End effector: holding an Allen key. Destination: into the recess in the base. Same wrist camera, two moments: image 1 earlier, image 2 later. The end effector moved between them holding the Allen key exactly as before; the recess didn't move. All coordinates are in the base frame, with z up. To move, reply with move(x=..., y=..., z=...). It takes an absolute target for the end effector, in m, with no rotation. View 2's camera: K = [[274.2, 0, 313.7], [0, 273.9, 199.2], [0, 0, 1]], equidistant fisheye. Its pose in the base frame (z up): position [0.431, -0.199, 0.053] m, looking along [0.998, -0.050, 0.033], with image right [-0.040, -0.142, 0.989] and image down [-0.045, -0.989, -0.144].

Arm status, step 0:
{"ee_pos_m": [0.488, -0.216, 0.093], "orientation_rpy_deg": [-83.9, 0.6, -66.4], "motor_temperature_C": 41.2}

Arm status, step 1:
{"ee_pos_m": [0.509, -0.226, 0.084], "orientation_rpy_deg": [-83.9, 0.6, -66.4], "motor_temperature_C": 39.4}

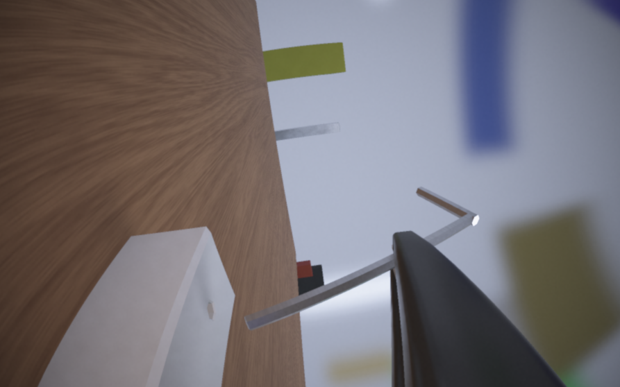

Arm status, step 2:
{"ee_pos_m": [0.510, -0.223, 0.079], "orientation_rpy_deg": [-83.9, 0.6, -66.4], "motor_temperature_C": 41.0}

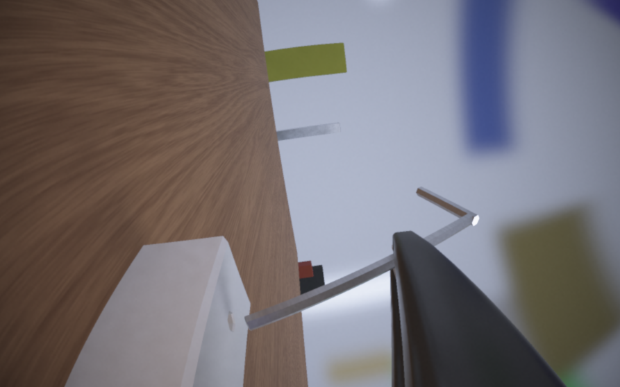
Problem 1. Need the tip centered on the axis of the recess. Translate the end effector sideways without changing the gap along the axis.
move(x=0.510, y=-0.222, z=0.079)
